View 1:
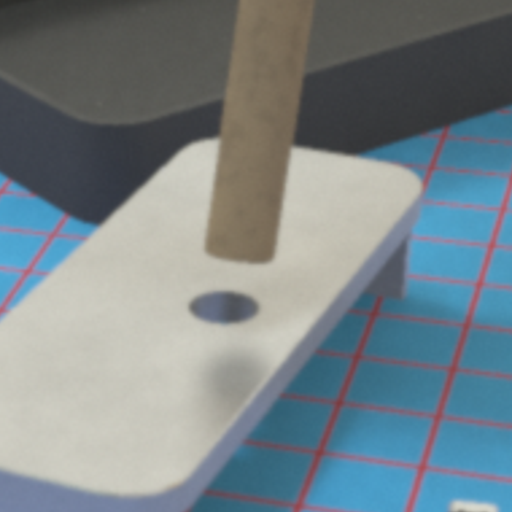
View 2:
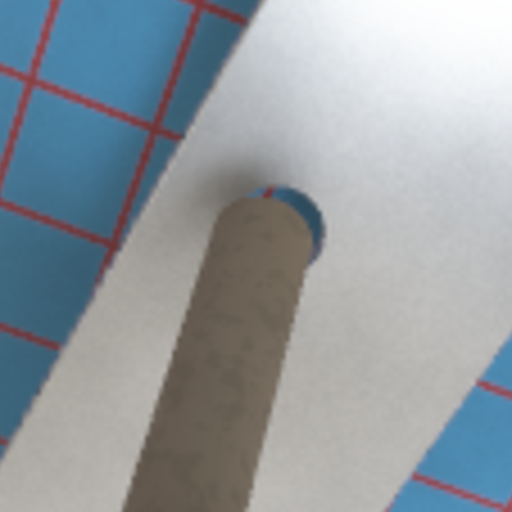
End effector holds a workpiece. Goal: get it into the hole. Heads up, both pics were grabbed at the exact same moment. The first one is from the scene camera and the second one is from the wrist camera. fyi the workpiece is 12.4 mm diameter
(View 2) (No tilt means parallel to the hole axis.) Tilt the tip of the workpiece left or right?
Left

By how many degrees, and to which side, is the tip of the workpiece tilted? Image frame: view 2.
9° to the right

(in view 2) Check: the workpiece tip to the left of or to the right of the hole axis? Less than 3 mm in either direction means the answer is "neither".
neither

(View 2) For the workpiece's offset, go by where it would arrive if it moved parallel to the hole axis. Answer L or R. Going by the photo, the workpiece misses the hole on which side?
L

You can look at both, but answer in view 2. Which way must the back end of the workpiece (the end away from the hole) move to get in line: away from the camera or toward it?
Toward it

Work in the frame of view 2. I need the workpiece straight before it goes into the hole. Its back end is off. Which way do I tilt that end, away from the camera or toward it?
Toward the camera.

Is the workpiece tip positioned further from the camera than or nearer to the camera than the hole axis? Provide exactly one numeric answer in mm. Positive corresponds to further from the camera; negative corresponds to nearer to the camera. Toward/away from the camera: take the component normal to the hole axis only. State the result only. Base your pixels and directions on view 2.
-3.3

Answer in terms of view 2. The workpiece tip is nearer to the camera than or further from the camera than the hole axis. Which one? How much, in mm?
nearer, 3.3 mm
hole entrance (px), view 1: (224, 307)
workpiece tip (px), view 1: (238, 257)
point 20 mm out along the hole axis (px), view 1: (227, 205)
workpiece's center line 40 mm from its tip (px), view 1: (273, 24)
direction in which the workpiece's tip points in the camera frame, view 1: [-0.10, 0.96, 0.28]
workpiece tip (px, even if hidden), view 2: (263, 236)
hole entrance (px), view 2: (277, 233)
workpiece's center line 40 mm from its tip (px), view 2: (202, 448)
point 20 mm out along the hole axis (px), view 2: (277, 285)
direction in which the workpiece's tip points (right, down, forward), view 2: [0.16, -0.73, 0.67]
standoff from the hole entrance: 11.5 mm
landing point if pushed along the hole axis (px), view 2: (263, 208)
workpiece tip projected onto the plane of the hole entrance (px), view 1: (236, 315)
